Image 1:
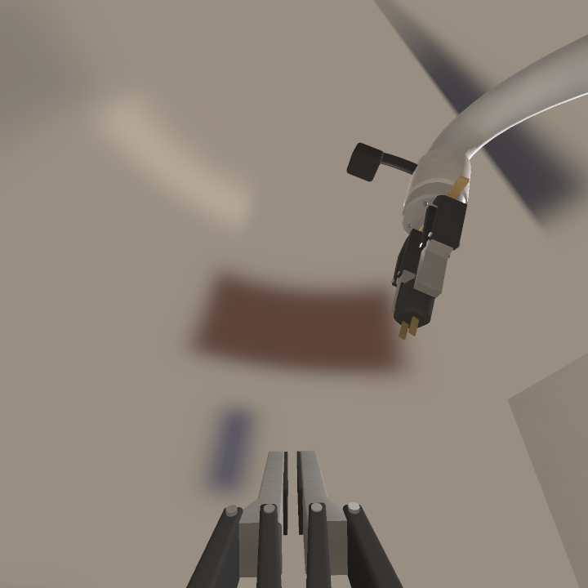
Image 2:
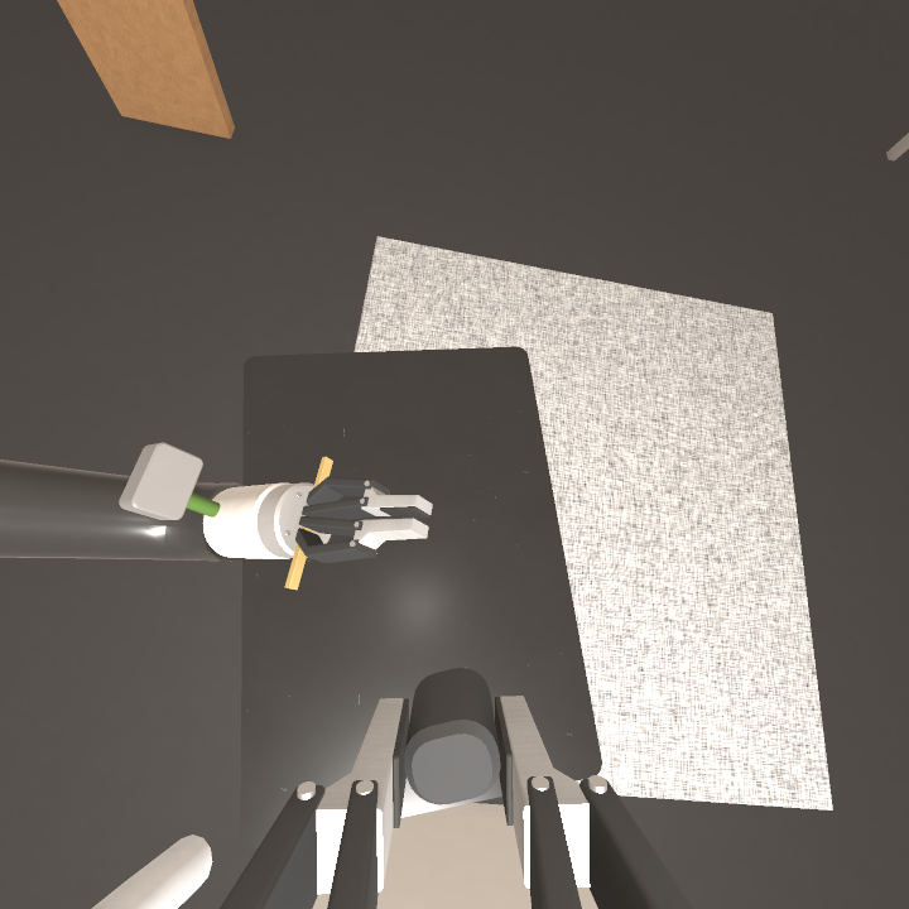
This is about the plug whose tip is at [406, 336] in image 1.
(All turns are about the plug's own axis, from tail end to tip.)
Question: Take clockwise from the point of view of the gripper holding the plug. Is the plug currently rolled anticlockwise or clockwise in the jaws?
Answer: Anticlockwise
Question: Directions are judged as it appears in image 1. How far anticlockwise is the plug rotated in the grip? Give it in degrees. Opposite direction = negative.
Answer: -13
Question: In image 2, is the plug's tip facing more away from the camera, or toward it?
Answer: Away
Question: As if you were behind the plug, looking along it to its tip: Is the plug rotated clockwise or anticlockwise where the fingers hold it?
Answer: Anticlockwise
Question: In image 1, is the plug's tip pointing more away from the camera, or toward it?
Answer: Toward
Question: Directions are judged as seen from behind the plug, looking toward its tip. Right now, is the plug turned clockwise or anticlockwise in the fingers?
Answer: Anticlockwise
